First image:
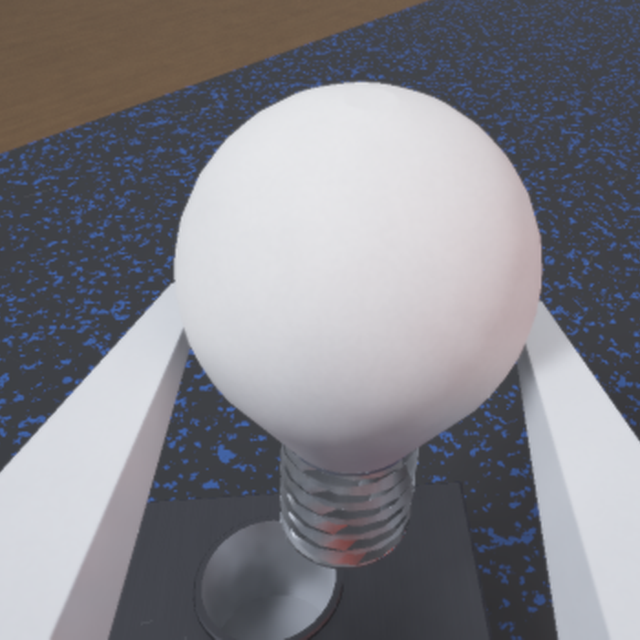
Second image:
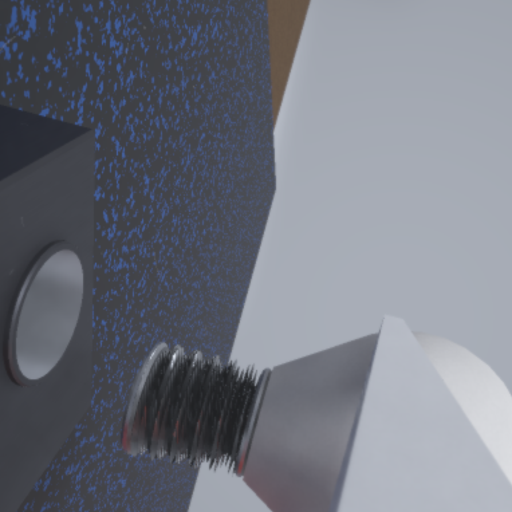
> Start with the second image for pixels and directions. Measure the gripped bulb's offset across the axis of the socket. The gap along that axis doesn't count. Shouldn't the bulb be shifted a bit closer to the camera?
Yes
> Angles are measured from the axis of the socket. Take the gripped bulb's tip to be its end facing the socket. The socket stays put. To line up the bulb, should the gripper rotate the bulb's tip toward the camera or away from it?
Rotate the tip 2° away from the camera.
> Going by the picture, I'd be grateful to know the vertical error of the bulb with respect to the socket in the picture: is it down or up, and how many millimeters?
Down, 12.7 mm
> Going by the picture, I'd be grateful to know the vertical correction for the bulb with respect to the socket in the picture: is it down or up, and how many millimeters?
Up, 12.7 mm
